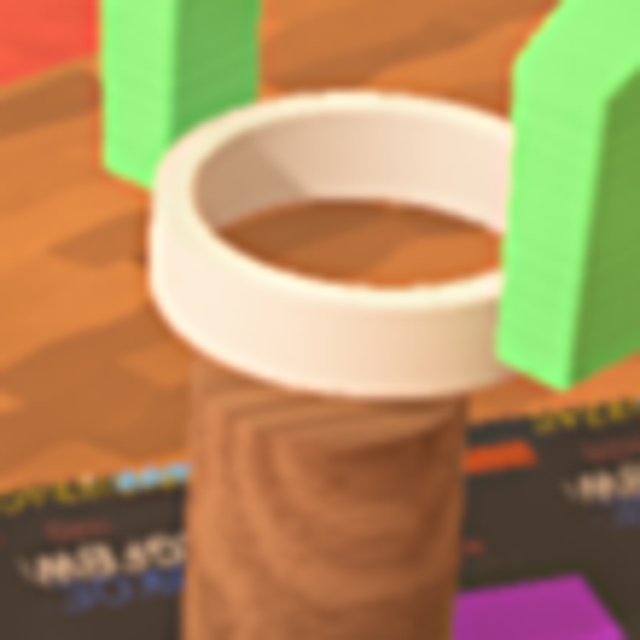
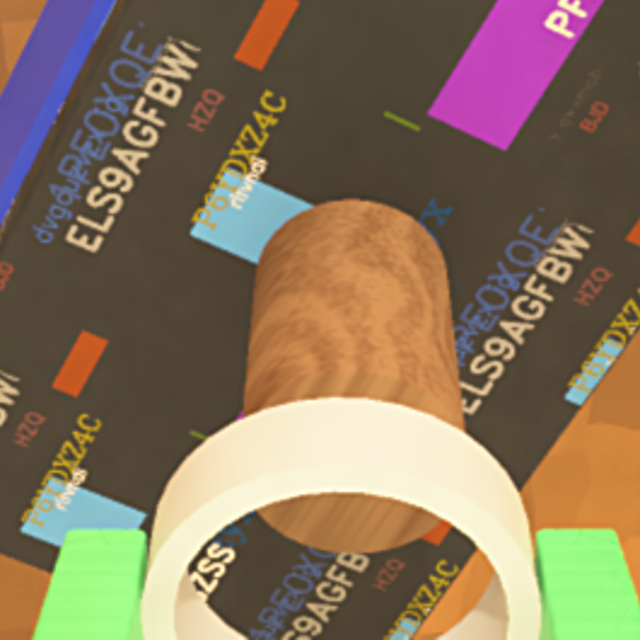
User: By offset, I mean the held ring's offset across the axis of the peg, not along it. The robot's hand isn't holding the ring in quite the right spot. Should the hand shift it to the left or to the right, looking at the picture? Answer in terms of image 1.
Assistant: It should shift it to the left.

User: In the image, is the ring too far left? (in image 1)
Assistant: No

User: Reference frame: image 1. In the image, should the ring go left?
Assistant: Yes

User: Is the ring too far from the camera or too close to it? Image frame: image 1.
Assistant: Too far from the camera, by 1 mm.

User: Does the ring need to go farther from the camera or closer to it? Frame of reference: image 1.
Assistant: Closer to the camera, by 1 mm.

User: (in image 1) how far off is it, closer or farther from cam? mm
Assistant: farther, 1 mm
